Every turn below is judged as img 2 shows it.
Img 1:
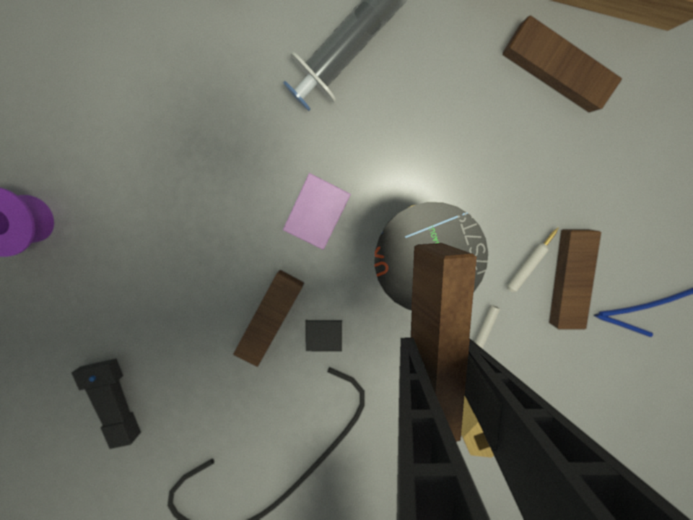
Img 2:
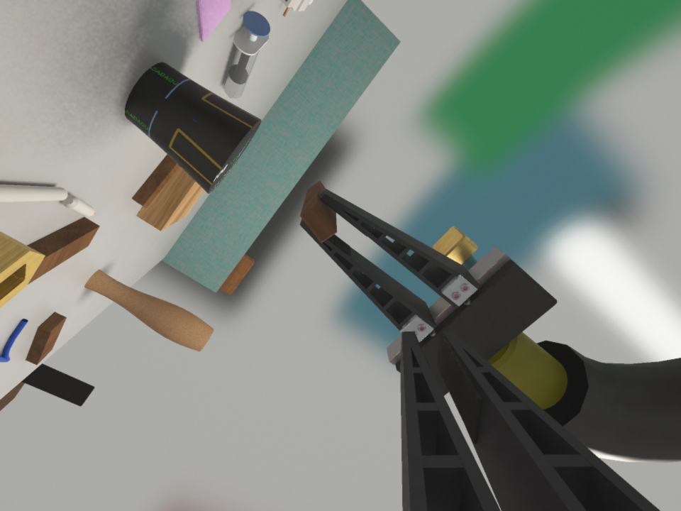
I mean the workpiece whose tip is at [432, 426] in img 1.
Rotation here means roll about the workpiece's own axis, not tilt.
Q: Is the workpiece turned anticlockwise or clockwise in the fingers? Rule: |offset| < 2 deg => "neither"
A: Clockwise
